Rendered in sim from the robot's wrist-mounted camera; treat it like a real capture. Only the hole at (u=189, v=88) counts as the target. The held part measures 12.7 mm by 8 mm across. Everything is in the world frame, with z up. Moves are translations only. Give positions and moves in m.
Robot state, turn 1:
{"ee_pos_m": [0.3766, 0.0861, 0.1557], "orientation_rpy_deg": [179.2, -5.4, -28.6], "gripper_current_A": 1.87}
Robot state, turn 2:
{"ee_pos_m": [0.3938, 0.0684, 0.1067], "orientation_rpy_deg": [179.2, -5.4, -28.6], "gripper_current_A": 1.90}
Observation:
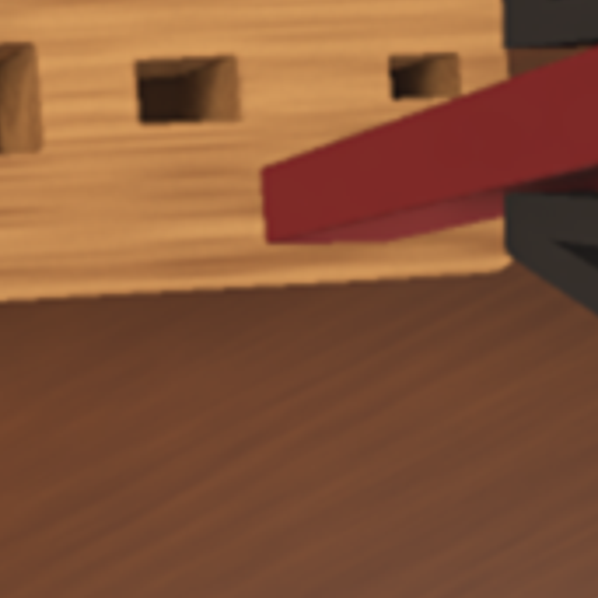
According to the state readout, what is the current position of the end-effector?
[0.3938, 0.0684, 0.1067]
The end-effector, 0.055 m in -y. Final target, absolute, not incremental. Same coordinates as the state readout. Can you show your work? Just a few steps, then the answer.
Now at [0.3938, 0.0684, 0.1067]
Move by [0.0000, -0.0550, 0.0000]
x: 0.3938 + 0.0000 = 0.3938
y: 0.0684 - 0.0550 = 0.0134
z: 0.1067 + 0.0000 = 0.1067
Final answer: [0.3938, 0.0134, 0.1067]
